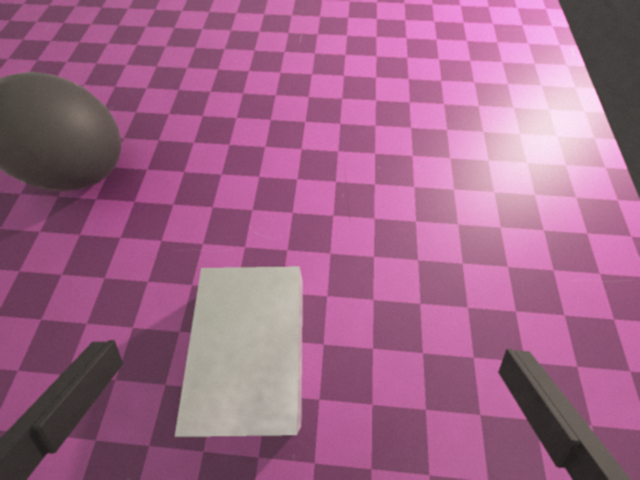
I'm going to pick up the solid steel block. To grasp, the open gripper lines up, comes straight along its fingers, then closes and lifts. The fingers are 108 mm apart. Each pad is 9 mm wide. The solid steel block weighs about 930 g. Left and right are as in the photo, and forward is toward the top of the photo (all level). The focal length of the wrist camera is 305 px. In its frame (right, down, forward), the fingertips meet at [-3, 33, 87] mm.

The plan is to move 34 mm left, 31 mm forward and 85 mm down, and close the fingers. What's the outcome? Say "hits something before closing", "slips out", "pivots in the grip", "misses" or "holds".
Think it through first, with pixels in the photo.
Open fingertips: [164, 306] and [350, 310]
Their height above the table: 8 mm
Way in: clear.
The fingers overlap it by 39 mm from their tips.
Width at the pads: 53 mm
Once gripped, the pads press on it head-on.
Weight: about 930 g
Center of mass: [250, 345]
The pads can hold that.
Answer: holds

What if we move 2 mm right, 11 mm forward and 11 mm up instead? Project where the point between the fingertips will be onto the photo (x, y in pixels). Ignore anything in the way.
[314, 309]

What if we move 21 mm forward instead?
[309, 283]
